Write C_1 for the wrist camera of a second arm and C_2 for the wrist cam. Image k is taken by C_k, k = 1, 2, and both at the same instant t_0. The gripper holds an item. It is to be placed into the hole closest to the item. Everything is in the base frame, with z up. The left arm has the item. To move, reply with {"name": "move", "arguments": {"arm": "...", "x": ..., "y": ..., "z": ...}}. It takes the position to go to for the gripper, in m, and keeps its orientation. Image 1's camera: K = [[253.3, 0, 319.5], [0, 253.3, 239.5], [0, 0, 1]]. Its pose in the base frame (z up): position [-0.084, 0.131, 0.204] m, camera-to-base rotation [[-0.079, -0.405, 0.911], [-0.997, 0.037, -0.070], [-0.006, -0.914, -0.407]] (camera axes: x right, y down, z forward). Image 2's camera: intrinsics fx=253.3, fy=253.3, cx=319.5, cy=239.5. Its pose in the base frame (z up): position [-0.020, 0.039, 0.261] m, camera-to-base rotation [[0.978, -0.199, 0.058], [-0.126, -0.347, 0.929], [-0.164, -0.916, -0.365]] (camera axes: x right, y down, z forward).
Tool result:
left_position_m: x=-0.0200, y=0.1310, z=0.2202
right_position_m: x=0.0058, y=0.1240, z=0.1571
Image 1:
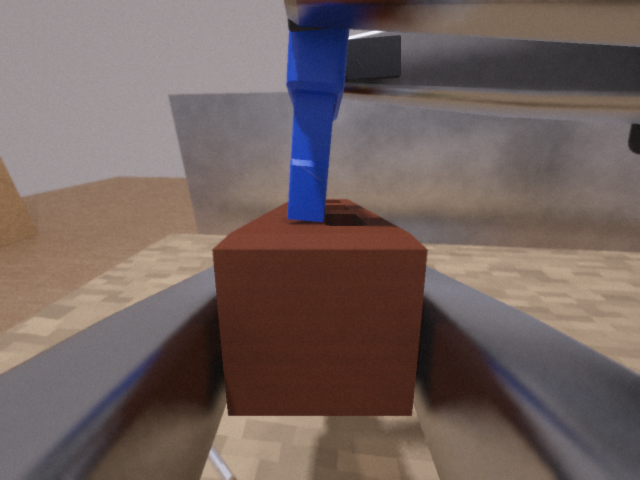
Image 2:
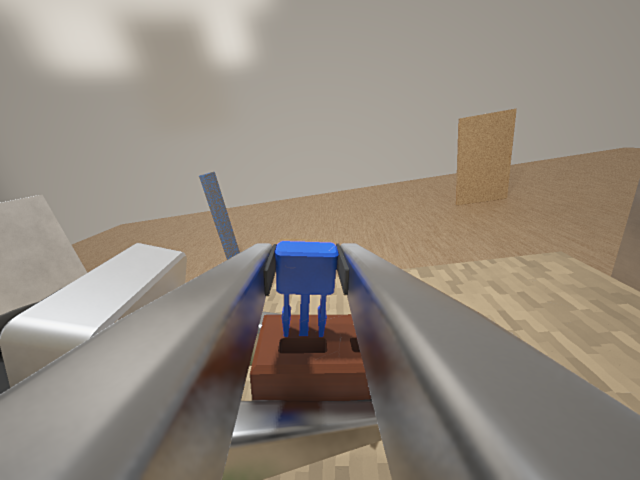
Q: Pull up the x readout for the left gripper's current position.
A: -0.0200

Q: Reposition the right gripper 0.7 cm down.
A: {"name": "move", "arguments": {"arm": "right", "x": 0.0058, "y": 0.1240, "z": 0.1501}}
